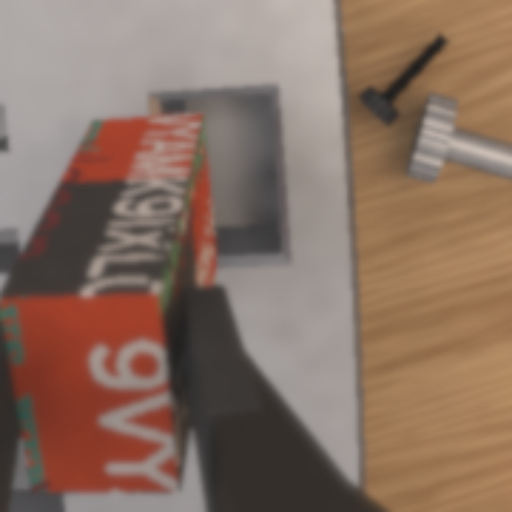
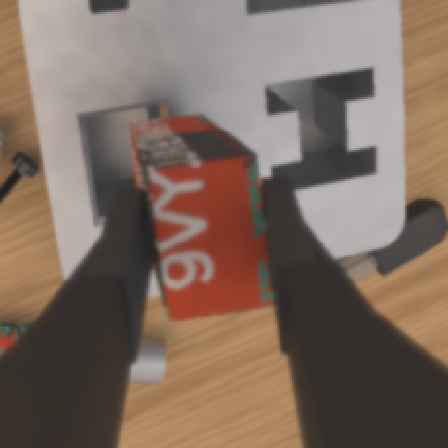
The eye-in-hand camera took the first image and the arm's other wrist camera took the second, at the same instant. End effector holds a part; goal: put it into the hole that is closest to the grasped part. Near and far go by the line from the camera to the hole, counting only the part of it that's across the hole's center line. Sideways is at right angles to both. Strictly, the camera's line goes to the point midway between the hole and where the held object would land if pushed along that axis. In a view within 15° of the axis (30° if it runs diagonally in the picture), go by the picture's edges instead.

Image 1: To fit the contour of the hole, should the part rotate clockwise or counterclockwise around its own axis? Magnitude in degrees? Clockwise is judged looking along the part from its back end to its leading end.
Counterclockwise, 1°

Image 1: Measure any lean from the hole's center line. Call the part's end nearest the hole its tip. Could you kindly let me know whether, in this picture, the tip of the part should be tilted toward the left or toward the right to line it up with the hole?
The tip should be tilted toward the right.

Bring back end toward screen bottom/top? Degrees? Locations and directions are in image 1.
Toward screen top, 10°

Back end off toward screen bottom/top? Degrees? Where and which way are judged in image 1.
Toward screen bottom, 10°

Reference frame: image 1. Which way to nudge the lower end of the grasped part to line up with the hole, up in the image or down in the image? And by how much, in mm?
Up, 1.1 mm

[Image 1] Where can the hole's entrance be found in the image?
(219, 179)

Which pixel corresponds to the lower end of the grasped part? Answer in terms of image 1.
(156, 193)

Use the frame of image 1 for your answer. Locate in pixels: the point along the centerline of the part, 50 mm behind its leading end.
(117, 317)

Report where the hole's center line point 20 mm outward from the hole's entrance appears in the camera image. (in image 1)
(203, 199)

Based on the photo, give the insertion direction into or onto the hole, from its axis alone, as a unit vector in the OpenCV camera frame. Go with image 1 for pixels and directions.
[0.24, -0.14, 0.96]

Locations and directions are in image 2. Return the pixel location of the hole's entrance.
(129, 165)

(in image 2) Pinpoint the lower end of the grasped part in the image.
(171, 171)

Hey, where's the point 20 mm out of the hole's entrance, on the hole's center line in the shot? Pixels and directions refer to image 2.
(139, 190)

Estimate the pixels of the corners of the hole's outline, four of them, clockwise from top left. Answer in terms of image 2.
(84, 118), (160, 107), (172, 208), (99, 220)

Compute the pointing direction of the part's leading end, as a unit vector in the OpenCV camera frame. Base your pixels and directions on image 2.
[-0.14, -0.05, 0.99]

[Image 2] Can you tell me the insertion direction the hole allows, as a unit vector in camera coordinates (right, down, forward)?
[-0.23, -0.22, 0.95]

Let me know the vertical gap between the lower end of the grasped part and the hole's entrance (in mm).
10.9 mm

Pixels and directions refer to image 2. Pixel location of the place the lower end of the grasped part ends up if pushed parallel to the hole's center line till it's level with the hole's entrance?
(164, 158)

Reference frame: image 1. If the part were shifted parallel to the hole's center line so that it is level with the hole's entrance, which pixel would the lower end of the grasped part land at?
(167, 182)

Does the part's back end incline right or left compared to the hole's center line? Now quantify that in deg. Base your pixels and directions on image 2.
0°

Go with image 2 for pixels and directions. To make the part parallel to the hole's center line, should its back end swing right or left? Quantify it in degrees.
0°
